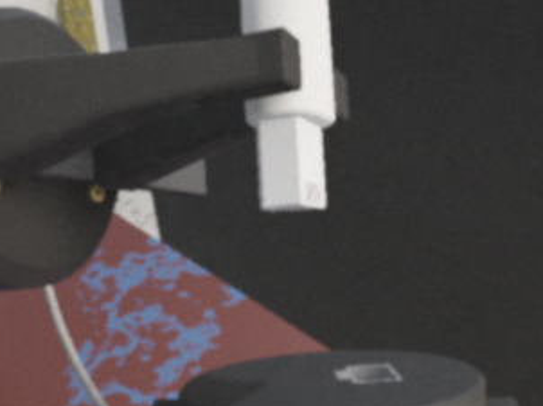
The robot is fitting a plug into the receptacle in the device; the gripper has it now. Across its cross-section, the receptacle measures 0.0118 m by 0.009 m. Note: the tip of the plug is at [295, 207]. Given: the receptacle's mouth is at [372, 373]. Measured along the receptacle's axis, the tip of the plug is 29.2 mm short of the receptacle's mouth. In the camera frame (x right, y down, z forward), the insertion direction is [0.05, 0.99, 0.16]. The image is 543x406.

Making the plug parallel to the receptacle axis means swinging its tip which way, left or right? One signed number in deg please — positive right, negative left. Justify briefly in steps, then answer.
Tip at [295, 207]
30 mm back along its center line: [286, 43]
If it were straight, that would be at [287, 42]
The difference has a component of 1.1 px left
At about 5.66 px/mm, that's 1.1 / 5.66 = 0.2 mm
Its back end leans asin(0.2 / 30) = 0° that way
Answer: 0

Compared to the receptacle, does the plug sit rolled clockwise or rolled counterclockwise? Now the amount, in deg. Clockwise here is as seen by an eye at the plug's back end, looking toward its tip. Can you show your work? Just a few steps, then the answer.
Across its tip, its midline runs from [272, 209] to [319, 205]
Matched to the receptacle, that would run from [270, 209] to [321, 206]
So it's rolled about 23° clockwise
Answer: 23 deg clockwise

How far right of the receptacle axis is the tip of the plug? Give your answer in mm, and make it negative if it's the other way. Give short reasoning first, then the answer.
Tip at [295, 207], receptacle at [372, 373]
Gap along the axis ≈ 29.2 mm
Pushed straight in, it lands at [305, 373]
Its miss has a component of 66.8 px left
Scale that way ≈ 5.69 px/mm
Offset = 66.8 / 5.69 = 11.7 mm
Answer: -11.7

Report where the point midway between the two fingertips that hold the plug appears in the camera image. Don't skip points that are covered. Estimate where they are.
[320, 78]

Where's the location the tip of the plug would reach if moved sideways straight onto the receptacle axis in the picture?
[364, 203]
